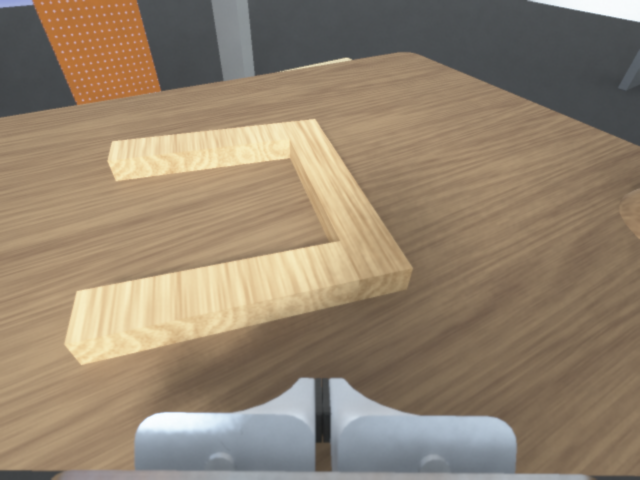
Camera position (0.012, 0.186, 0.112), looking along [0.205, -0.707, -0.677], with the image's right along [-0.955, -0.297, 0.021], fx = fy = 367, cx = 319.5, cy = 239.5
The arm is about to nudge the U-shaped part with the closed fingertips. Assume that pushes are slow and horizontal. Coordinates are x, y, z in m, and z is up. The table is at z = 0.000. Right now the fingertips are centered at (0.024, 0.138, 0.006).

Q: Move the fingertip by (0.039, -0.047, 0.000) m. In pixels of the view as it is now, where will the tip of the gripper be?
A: (265, 253)

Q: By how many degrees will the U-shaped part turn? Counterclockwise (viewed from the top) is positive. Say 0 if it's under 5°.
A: 0

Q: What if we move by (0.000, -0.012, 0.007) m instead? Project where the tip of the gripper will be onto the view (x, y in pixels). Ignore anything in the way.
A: (333, 344)

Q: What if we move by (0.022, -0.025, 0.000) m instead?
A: (283, 307)
